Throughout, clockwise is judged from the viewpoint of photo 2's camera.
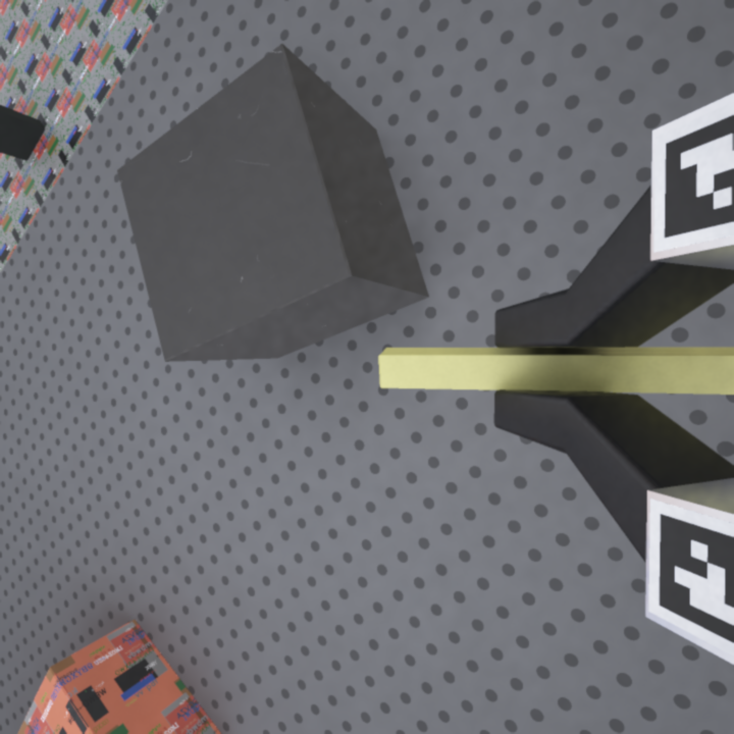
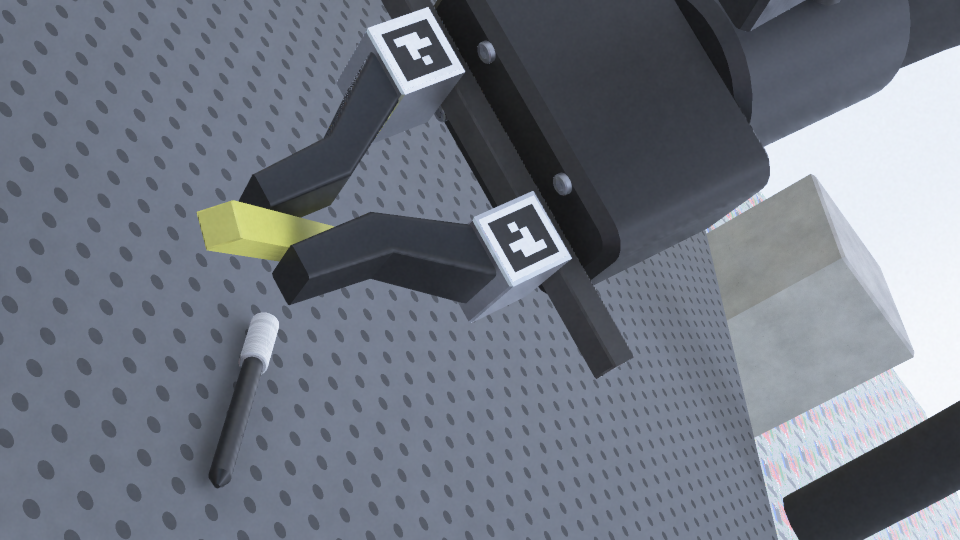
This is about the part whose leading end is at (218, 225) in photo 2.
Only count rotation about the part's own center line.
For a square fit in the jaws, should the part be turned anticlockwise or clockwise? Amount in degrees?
13.5 degrees anticlockwise
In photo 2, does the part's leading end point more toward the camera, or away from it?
Toward
